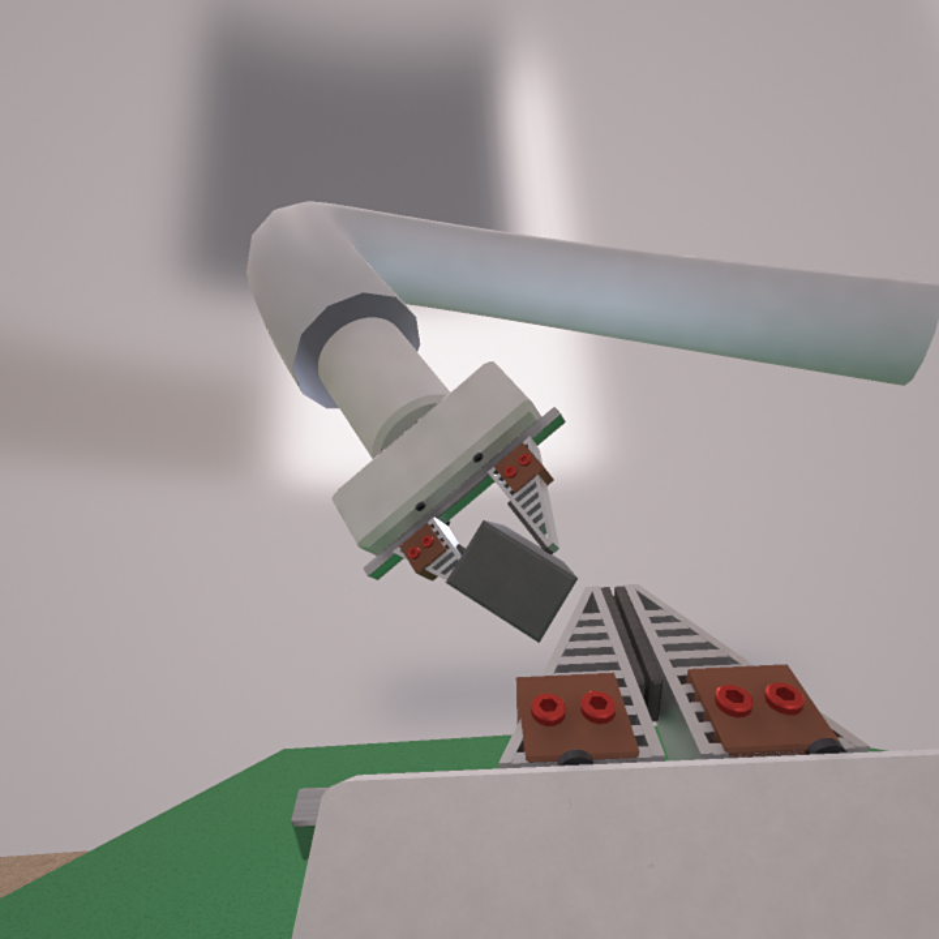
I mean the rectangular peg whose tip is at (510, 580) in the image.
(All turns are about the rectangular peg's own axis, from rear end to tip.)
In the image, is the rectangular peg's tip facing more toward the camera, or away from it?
Toward
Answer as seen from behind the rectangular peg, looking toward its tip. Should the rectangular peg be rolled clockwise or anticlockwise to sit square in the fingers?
Anticlockwise
